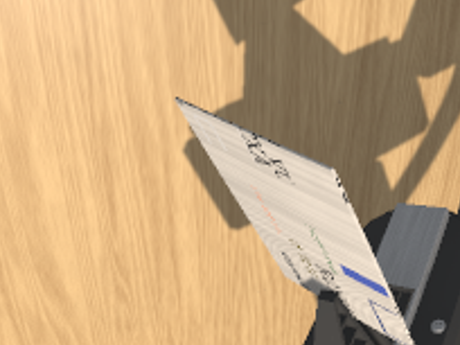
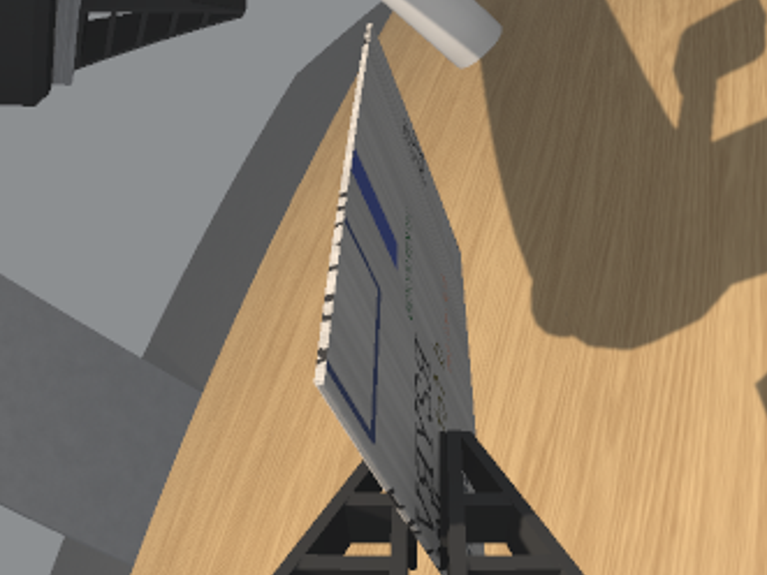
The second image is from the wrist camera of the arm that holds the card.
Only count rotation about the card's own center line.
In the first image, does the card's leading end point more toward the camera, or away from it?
toward

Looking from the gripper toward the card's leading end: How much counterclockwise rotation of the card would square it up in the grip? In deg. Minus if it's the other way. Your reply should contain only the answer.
-18
